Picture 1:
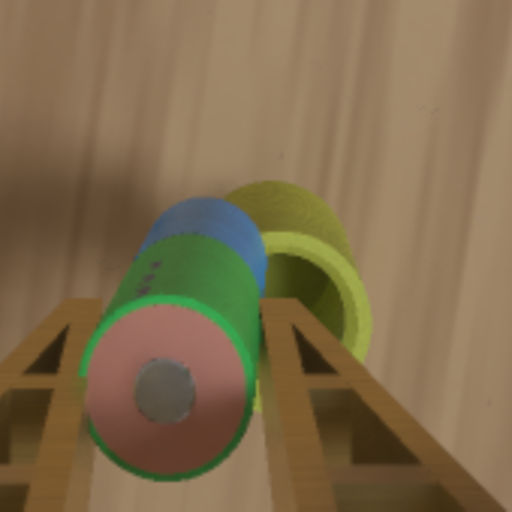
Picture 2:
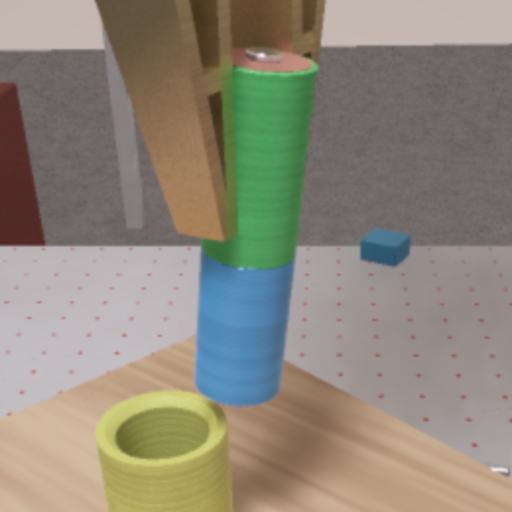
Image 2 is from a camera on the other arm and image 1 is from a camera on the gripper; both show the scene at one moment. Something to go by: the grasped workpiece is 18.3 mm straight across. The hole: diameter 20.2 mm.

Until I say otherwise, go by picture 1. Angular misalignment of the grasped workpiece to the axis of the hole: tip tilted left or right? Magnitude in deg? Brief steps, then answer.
Tip at [204, 259]
50 mm back along its center line: [177, 349]
If it were straight, that would be at [203, 396]
The difference has a component of 22.4 px left
At about 8.88 px/mm, that's 22.4 / 8.88 = 2.5 mm
Its tail end leans asin(2.5 / 50) = 3° that way, so its tip points right
Answer: Right, 3 deg
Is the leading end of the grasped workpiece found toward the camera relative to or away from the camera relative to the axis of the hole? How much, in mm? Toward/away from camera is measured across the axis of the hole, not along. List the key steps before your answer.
Picture 1: tip at [204, 259], hole at [281, 322]
Picture 2: tip at [237, 383], hole at [161, 425]
Let g be the gap along the axis, d the offset away from picture 1's camera, and s the offset to the right in picture 1
s ≈ -10.8 mm
In picture 1 it looks -10.2 mm out along the axis: 0.33 g + 0.94 d + 0.07 s = -10.2
In picture 2 it looks 7.0 mm out along the axis: 0.83 g + 0.34 d - 0.45 s = 7.0
Solving: g = 7.8 mm, d = -12.8 mm
Answer: Toward, 12.8 mm
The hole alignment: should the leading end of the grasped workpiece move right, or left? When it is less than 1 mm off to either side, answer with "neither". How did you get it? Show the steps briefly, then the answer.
Tip at [204, 259], hole at [281, 322]
Gap along the axis ≈ 7.9 mm
Pushed straight in, it lands at [204, 243]
Its miss has a component of 69.9 px left
Scale that way ≈ 6.47 px/mm
Offset = 69.9 / 6.47 = 10.8 mm
Answer: Right
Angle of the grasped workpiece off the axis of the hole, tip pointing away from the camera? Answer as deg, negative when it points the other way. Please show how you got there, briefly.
Tip at [204, 259]
50 mm back along its center line: [177, 349]
If it were straight, that would be at [203, 396]
The difference has a component of 47.8 px toward the camera
At about 9.02 px/mm, that's 47.8 / 9.02 = 5.3 mm
Its tail end leans asin(5.3 / 50) = 6° that way, so its tip points away from the camera
Answer: 6
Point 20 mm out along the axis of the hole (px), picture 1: [288, 373]
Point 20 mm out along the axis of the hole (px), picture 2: [152, 343]
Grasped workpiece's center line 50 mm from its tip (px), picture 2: [257, 147]
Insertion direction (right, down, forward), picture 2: [0.02, 0.83, 0.56]
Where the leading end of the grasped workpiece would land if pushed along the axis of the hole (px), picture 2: [239, 414]
